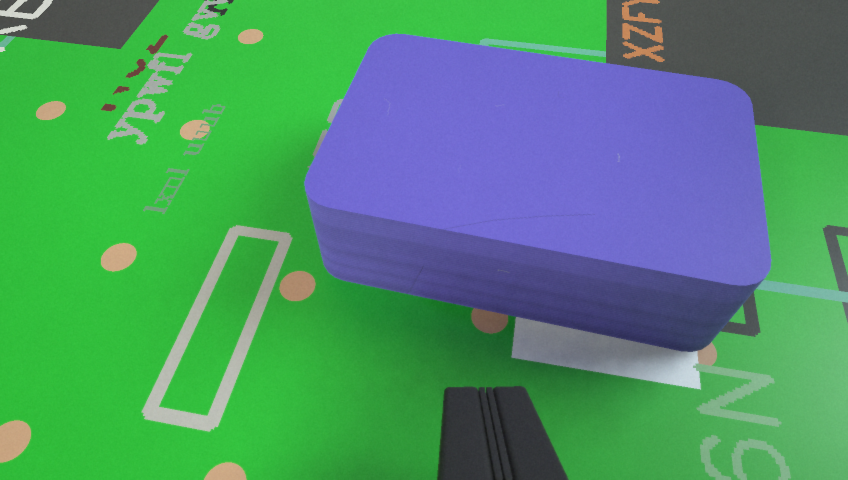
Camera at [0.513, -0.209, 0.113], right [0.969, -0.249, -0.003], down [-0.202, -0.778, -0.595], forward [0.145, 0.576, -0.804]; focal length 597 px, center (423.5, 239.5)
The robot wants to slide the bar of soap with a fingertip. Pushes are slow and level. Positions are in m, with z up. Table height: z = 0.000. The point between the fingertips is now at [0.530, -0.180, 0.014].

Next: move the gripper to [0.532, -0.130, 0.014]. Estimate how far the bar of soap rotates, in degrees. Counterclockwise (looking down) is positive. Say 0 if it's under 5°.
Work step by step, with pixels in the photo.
The push goes from [484, 437] to [422, 211].
In the photo, it goes mostly up.
The center of mass is at [531, 179].
The push's line passes left of the center of mass.
Pushing up, left of the center of mass, turns it clockwise.
Answer: -20

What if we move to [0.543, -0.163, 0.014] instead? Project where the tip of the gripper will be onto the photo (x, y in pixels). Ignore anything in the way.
[520, 334]
